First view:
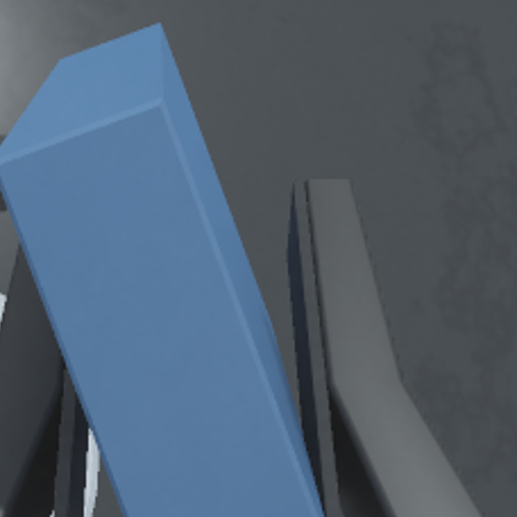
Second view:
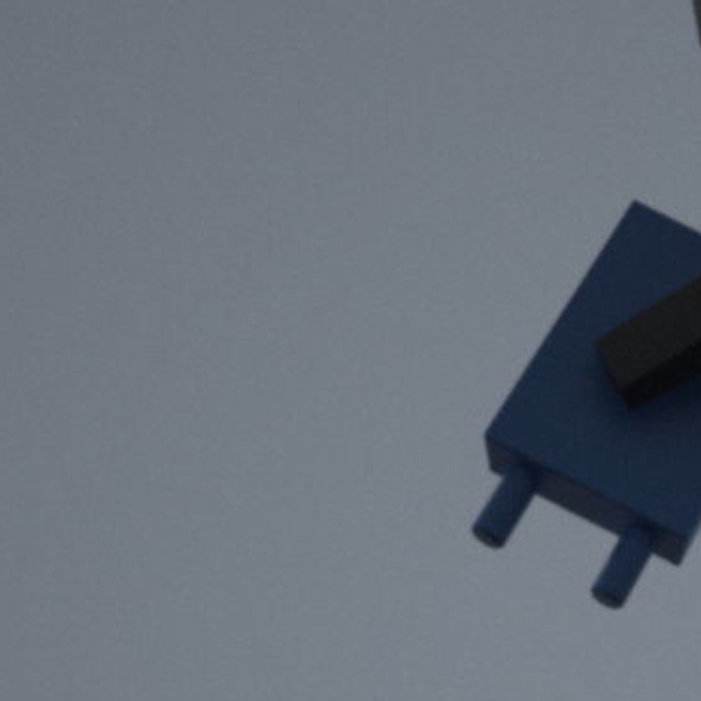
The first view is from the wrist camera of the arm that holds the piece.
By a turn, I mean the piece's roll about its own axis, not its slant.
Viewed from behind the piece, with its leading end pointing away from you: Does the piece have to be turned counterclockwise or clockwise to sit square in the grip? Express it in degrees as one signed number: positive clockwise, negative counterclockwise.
19

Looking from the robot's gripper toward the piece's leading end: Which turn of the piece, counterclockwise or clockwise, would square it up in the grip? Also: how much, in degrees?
19 deg clockwise

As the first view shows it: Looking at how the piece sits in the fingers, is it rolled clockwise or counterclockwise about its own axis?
Counterclockwise

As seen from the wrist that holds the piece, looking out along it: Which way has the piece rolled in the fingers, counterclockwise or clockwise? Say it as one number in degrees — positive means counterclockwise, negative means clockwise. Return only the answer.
19
